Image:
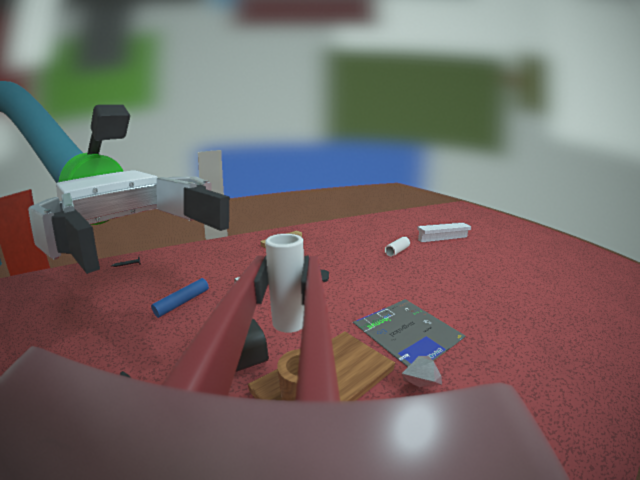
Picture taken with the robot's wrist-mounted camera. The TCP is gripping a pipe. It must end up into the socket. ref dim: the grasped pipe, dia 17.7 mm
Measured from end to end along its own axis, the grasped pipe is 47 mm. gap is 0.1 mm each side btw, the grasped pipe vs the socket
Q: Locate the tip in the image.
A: (288, 322)
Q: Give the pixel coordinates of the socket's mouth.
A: (301, 364)
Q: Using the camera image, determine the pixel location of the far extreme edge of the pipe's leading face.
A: (288, 313)
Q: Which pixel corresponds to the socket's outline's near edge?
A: (302, 376)
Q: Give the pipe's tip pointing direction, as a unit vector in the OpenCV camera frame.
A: [0.00, 0.95, 0.32]
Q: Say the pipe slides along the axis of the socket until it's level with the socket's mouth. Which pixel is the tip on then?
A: (291, 357)
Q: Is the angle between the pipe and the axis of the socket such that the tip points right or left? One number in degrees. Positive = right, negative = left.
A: 0
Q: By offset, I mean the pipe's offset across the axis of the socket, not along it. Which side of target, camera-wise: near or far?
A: Far.
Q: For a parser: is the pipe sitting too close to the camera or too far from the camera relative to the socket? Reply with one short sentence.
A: It is too far from the camera.
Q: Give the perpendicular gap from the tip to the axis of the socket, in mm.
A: 9
